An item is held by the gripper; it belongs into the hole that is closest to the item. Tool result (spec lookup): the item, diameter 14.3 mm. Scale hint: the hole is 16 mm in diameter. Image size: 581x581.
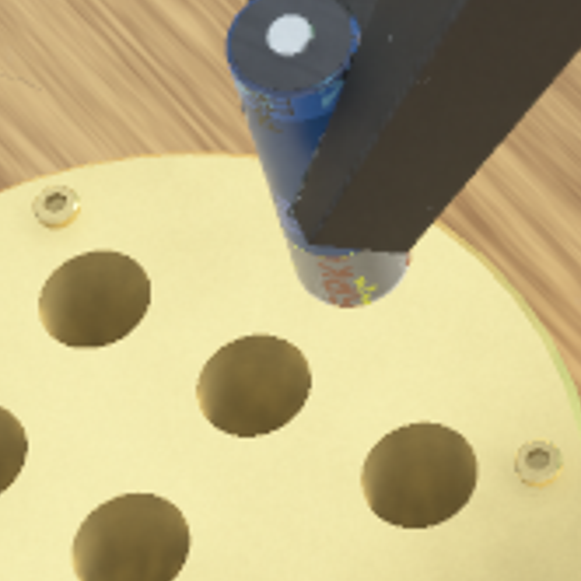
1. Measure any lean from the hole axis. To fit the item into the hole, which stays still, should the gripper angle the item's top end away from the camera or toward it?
Angle the top end 3 degrees away from the camera.
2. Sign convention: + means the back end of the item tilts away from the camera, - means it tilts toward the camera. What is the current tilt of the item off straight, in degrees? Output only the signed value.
-3
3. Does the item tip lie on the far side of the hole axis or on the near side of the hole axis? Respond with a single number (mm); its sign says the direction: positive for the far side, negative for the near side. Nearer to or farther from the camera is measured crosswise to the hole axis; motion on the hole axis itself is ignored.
0
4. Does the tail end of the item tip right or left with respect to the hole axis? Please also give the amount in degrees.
0 deg
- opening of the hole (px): (419, 475)
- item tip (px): (353, 256)
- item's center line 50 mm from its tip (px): (291, 39)
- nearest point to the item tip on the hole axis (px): (355, 257)
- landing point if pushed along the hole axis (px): (417, 473)
